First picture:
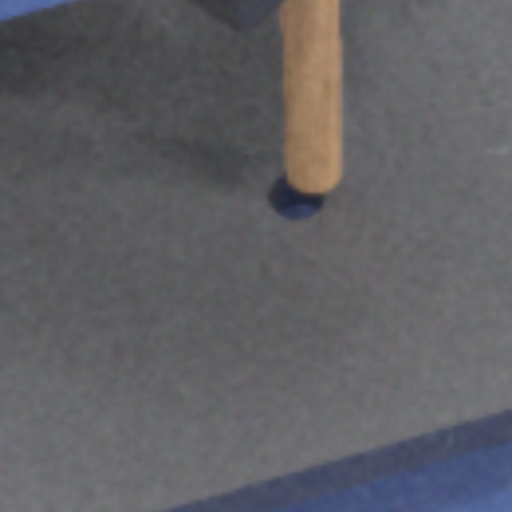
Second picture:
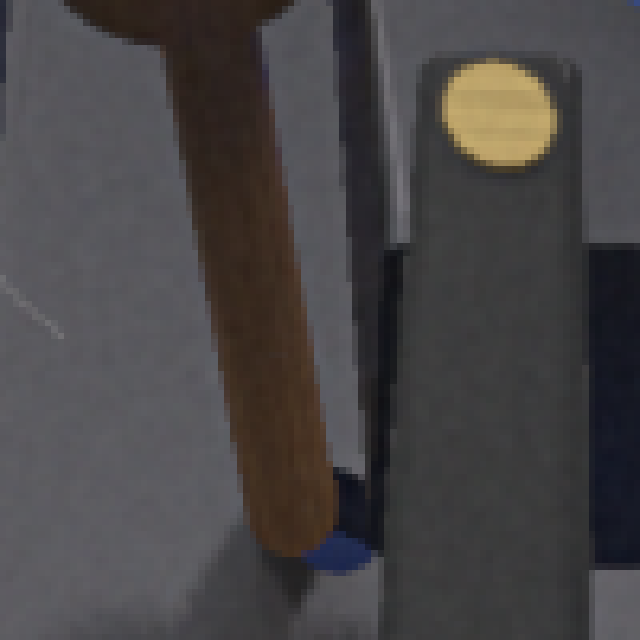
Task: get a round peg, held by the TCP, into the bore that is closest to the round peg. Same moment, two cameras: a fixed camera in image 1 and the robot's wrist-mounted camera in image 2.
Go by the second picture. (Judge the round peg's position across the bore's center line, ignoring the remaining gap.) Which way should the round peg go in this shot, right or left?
It should go right.
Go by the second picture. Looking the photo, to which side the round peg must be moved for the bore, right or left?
Right
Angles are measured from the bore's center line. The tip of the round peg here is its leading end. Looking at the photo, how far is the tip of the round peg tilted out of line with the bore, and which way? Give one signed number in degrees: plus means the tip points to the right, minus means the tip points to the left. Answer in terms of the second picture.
5.2°
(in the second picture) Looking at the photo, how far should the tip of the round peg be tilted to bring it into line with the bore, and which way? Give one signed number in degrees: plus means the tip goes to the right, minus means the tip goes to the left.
-5.2°
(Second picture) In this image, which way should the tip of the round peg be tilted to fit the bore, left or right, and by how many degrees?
Left, 5.2 degrees
